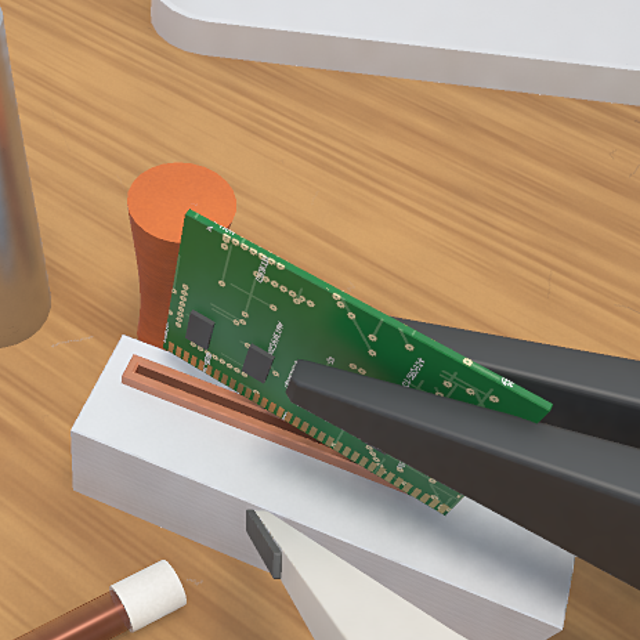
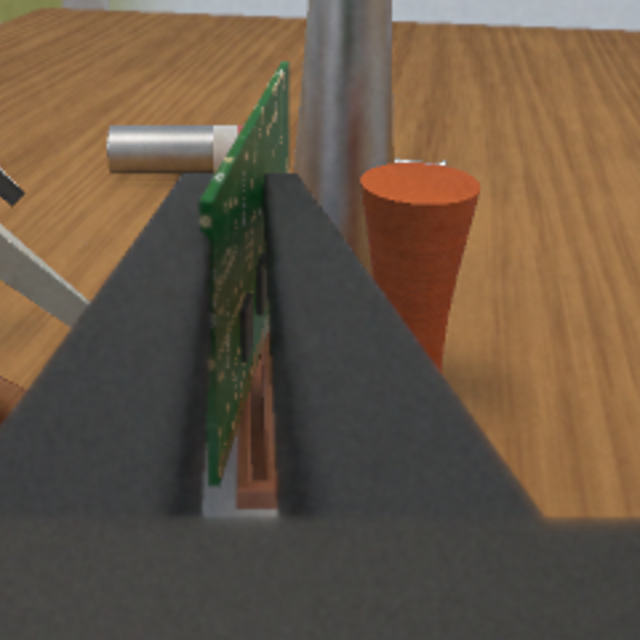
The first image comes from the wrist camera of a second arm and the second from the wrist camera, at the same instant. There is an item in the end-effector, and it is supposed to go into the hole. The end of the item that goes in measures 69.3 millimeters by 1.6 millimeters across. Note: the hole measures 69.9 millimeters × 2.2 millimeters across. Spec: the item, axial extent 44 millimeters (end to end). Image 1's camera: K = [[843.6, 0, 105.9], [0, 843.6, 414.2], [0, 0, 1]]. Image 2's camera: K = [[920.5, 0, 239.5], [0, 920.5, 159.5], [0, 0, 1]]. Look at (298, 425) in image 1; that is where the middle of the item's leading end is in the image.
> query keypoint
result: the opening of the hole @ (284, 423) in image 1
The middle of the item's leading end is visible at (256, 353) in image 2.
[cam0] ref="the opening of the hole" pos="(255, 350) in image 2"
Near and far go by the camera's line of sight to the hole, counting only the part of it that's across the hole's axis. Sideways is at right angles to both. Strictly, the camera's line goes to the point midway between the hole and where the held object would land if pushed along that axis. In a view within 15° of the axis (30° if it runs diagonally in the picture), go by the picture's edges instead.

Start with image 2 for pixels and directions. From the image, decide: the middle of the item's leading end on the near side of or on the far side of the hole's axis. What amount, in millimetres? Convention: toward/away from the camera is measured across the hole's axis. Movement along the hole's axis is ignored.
2.9 mm to the near side
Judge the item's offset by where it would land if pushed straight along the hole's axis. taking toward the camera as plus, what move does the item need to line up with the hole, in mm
-2.9 mm
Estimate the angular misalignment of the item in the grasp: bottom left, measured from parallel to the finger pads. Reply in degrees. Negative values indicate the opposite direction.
-0.9
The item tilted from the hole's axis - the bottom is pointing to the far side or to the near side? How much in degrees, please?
1.4 degrees to the far side
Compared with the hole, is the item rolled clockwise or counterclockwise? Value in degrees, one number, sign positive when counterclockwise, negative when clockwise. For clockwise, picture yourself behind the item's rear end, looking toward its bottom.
-10.9
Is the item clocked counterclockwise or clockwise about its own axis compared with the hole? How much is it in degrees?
10.9 degrees clockwise
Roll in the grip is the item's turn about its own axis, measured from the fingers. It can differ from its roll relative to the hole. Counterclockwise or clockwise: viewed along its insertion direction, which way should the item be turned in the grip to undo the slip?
It should be turned counterclockwise in the grip.
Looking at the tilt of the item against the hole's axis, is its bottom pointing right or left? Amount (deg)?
0.5 degrees right
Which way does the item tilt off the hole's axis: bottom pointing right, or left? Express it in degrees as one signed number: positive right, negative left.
+0.5
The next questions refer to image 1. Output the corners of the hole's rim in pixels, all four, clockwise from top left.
(142, 364), (440, 478), (438, 487), (138, 372)
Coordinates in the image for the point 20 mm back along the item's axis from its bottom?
(322, 376)
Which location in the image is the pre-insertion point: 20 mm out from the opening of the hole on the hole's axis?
(304, 373)
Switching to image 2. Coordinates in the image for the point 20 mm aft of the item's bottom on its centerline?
(255, 250)
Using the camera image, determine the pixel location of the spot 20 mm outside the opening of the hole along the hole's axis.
(255, 247)
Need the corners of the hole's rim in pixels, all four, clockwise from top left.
(247, 266), (257, 266), (266, 475), (251, 475)
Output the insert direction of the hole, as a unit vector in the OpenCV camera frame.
[0.01, 0.94, 0.33]
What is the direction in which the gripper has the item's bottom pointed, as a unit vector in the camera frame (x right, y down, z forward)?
[0.02, 0.94, 0.35]
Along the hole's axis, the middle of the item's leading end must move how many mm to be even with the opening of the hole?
1.0 mm
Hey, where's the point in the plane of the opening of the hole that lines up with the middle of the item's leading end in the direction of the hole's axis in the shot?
(256, 358)
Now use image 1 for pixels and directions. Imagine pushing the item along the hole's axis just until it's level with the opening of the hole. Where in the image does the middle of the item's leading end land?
(297, 428)
